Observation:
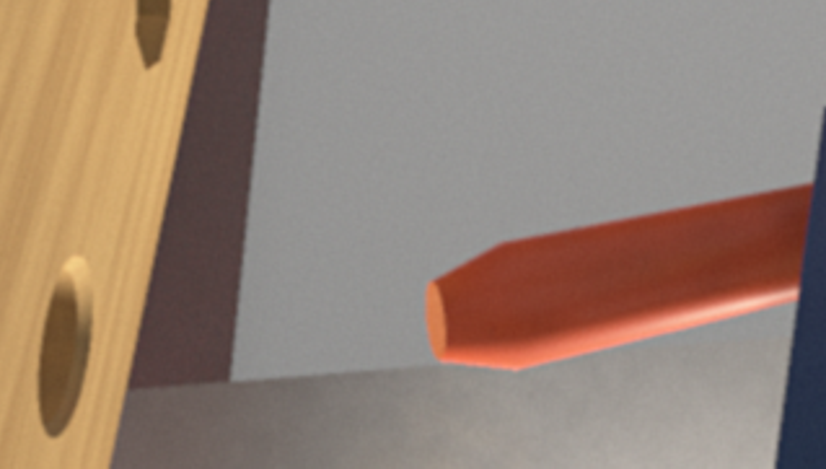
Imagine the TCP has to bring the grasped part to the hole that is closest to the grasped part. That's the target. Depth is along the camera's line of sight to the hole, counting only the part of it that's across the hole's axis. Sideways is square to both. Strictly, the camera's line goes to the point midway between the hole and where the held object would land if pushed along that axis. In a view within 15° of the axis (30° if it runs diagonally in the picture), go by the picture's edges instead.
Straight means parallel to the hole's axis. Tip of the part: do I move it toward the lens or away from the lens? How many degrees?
Away from the lens, 15°
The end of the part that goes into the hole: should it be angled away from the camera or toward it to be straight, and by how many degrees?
Away from the camera, 15°
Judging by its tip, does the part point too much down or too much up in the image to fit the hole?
down
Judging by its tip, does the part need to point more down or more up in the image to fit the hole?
up
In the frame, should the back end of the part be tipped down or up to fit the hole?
down
